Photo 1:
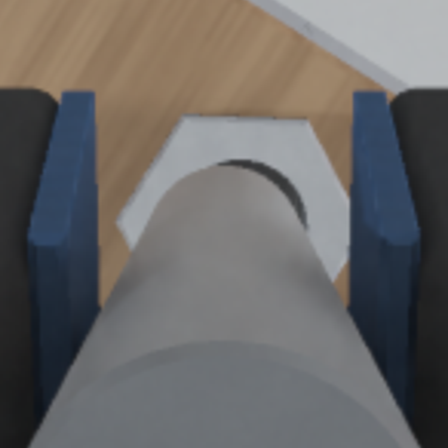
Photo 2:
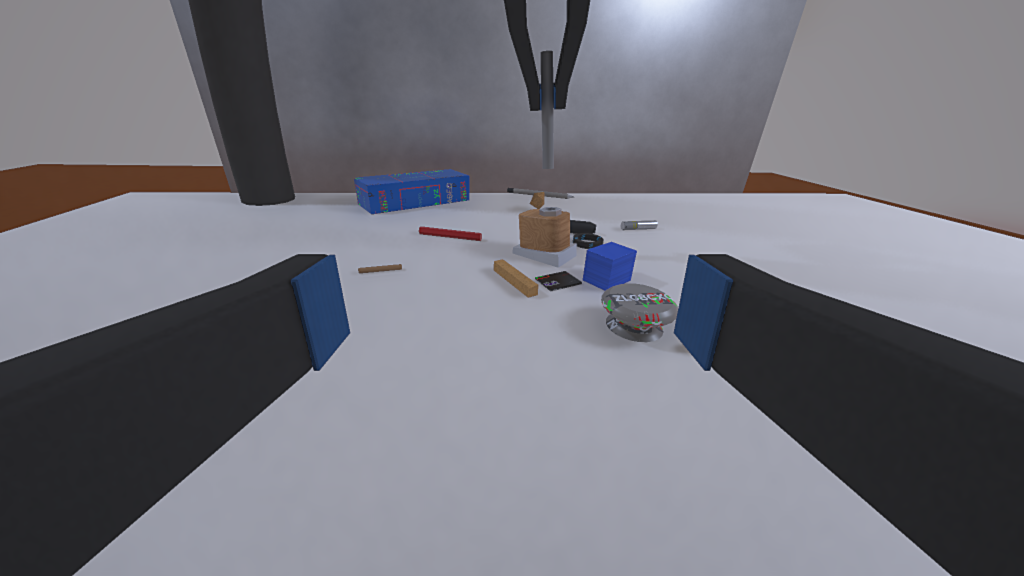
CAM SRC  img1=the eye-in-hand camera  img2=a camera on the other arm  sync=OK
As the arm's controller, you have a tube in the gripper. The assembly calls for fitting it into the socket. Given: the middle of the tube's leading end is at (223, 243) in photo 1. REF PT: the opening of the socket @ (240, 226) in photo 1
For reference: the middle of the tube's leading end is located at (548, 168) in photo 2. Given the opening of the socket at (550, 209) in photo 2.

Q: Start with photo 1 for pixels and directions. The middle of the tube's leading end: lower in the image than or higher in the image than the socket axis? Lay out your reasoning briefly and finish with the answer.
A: Leading end at (223, 243), socket at (240, 226)
Gap along the axis ≈ 35.8 mm
Pushed straight in, it lands at (223, 208)
Its miss has a component of 18.7 px up in the image
Scale that way ≈ 12.11 px/mm
Offset = 18.7 / 12.11 = 1.5 mm
So: higher
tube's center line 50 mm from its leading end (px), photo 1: (223, 343)
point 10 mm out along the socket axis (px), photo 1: (241, 236)
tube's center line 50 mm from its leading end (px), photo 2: (547, 105)
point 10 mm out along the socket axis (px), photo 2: (550, 198)
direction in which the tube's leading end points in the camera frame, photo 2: [0.06, 0.91, 0.41]
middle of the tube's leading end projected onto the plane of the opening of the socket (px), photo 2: (548, 208)
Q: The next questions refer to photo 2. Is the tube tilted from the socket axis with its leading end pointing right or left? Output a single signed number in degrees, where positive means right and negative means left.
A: 0
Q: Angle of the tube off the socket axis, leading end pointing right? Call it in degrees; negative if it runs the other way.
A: 0
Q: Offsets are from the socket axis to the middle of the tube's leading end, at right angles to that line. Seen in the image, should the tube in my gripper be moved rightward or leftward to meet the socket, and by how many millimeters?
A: Rightward, 1.4 mm
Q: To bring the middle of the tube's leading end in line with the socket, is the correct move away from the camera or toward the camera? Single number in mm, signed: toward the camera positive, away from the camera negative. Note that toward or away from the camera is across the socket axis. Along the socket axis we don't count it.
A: 1.5
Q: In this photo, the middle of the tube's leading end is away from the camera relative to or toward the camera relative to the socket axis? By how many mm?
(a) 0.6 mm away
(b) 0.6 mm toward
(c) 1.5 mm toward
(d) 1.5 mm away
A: d
